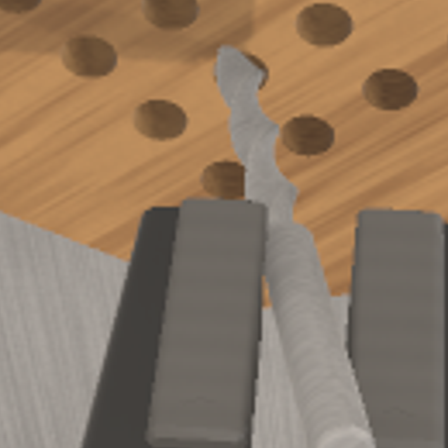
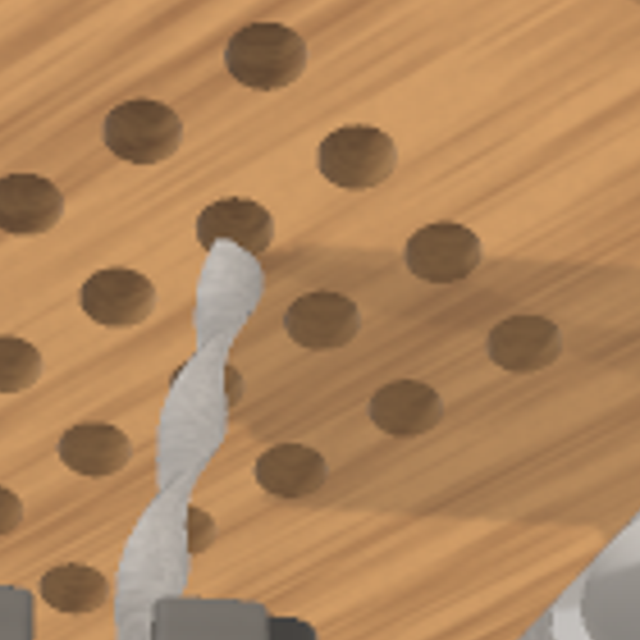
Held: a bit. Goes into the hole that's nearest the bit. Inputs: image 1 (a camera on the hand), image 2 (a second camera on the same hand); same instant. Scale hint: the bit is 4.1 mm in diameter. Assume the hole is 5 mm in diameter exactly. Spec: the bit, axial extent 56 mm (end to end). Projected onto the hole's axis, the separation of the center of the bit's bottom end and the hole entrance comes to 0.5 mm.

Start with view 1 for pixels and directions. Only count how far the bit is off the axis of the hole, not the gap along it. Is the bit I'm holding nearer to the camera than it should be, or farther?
It's nearer than it should be.
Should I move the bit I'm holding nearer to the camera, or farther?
I should move it farther.
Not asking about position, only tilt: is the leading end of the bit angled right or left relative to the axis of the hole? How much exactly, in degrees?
Left, 10°
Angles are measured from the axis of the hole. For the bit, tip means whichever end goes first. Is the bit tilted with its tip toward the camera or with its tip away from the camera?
It's tilted 18° with its tip away from the camera.
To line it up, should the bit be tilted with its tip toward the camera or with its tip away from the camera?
Tilt it 18° with its tip toward the camera.
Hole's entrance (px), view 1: (240, 73)
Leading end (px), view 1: (236, 61)
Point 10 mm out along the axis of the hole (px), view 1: (230, 154)
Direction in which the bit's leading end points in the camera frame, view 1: [-0.21, -0.30, 0.93]
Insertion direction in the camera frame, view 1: [0.00, -0.56, 0.83]
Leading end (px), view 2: (238, 256)
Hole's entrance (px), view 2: (235, 229)
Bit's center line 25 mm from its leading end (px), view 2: (143, 608)
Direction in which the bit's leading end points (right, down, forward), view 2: [0.21, -0.75, 0.62]
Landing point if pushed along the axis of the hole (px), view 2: (238, 251)
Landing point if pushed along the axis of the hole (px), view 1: (236, 58)
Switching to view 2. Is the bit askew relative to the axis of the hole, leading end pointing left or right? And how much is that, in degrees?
Right, 12°
